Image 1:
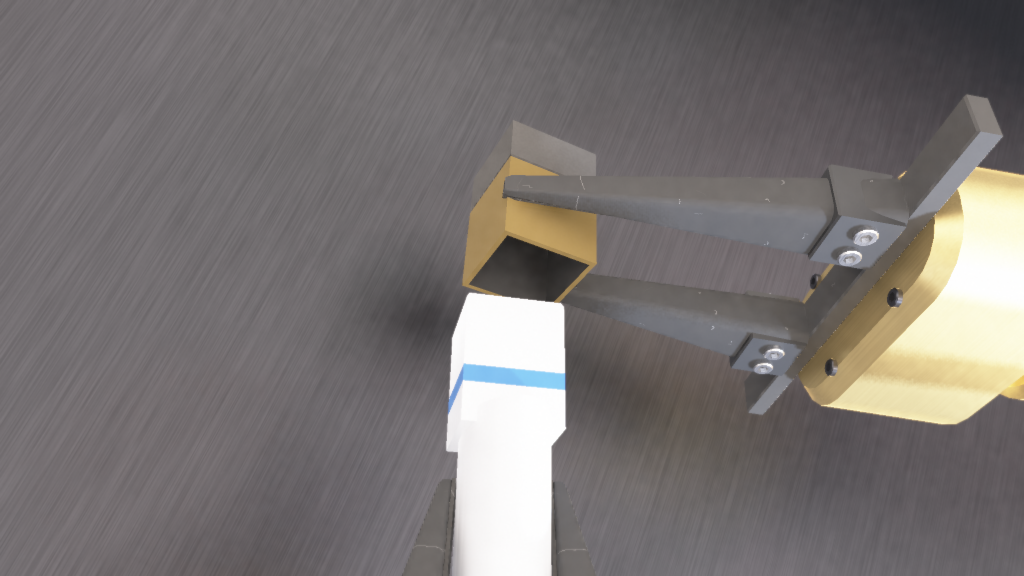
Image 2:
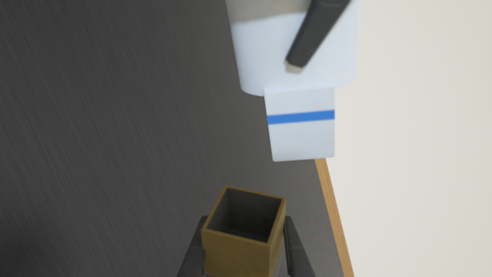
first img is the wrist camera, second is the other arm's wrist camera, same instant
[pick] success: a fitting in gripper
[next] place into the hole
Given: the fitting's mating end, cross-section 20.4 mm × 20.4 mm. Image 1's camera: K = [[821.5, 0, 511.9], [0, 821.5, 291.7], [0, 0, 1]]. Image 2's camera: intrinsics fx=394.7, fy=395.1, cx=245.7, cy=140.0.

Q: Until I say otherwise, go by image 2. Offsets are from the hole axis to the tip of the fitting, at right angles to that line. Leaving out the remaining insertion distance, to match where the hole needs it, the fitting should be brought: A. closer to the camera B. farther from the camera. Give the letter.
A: A
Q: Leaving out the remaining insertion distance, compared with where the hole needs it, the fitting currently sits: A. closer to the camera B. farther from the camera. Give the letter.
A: B
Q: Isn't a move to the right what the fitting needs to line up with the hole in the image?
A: No
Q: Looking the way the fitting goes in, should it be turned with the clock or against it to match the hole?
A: With it
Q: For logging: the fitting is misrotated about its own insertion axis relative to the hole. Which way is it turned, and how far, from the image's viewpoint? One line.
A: counterclockwise 14.2 degrees
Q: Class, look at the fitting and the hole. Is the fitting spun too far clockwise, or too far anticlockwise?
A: anticlockwise
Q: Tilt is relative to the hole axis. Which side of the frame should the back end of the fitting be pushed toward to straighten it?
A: Right
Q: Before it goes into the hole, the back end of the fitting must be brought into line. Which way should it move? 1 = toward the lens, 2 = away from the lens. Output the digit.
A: 2
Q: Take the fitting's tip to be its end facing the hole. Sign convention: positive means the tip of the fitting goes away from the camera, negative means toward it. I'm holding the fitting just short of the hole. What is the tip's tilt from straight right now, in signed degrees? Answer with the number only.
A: 3.9
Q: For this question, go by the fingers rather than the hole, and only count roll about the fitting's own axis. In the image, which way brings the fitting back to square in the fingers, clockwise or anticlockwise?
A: anticlockwise
